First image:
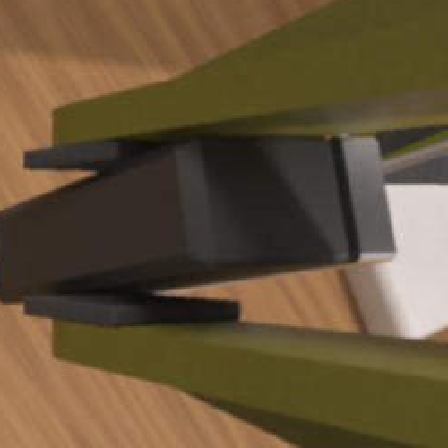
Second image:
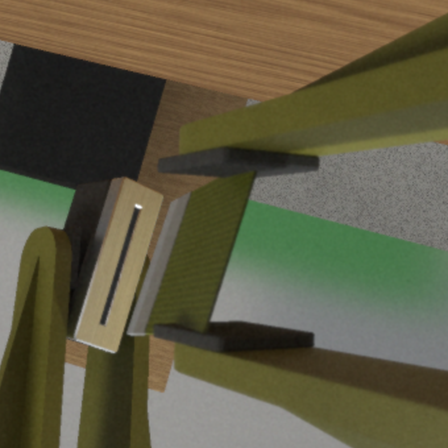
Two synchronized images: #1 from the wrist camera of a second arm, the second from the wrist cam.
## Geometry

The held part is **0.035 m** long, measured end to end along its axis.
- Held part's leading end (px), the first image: (374, 173)
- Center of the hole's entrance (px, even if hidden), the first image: (236, 231)
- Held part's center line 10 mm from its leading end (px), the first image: (421, 152)
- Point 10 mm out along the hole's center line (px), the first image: (300, 229)
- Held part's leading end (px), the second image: (151, 267)
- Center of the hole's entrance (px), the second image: (120, 265)
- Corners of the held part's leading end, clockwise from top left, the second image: (170, 203), (174, 205), (131, 333), (127, 331)
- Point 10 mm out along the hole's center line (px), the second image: (145, 266)
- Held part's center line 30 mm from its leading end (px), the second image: (218, 247)
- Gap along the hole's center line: 22 mm
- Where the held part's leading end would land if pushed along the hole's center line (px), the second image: (95, 263)
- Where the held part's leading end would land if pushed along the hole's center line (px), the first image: (240, 174)

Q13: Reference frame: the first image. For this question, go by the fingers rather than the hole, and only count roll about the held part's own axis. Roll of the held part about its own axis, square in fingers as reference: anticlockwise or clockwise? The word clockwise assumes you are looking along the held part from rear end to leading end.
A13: Clockwise

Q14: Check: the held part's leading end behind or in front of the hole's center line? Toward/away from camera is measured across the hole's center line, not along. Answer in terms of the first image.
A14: In front

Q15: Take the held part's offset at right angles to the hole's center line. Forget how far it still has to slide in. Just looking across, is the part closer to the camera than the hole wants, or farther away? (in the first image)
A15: closer

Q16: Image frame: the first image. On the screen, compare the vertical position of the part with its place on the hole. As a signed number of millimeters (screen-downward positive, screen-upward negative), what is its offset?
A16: -7 mm

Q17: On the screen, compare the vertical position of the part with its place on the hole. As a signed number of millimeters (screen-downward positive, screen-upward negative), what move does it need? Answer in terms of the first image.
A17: +7 mm

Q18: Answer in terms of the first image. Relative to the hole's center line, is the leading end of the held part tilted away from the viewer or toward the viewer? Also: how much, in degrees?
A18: Toward, 7°

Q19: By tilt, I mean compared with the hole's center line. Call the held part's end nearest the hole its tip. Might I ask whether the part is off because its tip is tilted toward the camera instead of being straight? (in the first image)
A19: Yes

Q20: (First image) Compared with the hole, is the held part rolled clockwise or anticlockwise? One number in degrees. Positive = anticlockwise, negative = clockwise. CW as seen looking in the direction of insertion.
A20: -4

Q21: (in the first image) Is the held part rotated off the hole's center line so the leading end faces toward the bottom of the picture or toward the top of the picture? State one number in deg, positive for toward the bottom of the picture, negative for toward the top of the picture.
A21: 17

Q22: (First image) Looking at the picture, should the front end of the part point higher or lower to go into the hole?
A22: higher

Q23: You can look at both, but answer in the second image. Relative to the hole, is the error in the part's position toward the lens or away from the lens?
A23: Toward the lens
